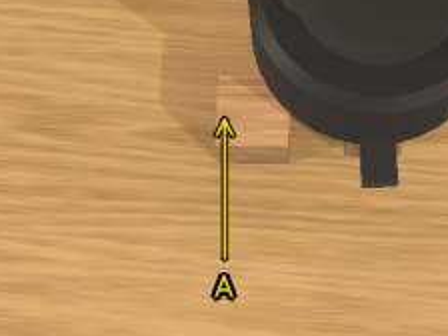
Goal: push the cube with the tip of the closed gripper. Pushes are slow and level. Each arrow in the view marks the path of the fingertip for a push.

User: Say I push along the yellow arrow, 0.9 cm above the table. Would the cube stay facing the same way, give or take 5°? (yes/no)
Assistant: no

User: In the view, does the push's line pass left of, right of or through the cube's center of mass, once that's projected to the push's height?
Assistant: Left of it

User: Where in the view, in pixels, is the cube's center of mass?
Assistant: (253, 120)

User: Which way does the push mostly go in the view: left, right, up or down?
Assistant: up

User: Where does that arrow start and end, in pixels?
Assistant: From (224, 258) to (224, 119)
